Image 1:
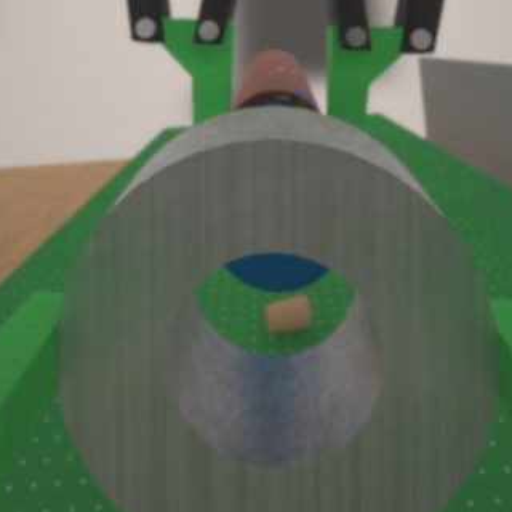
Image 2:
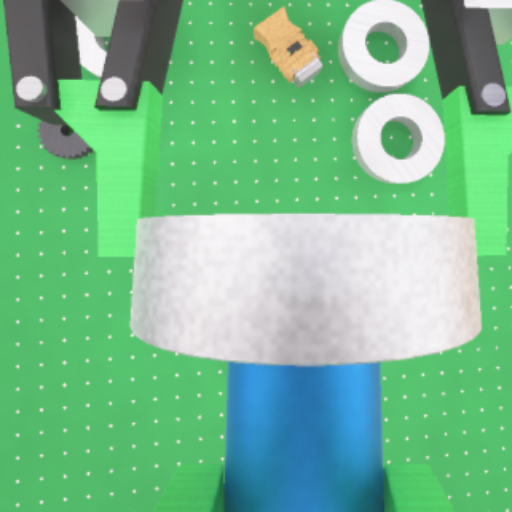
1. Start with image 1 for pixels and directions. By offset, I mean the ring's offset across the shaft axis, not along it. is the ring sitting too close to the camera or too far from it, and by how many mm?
too far from the camera, 8.5 mm

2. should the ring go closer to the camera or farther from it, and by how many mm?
closer to the camera, 8.5 mm

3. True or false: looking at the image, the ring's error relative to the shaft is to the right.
False
